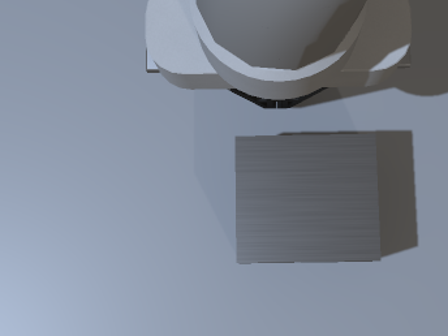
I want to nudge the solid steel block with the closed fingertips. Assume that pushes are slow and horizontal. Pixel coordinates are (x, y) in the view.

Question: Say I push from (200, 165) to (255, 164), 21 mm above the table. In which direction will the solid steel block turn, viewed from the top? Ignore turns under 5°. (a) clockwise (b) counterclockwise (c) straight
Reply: a
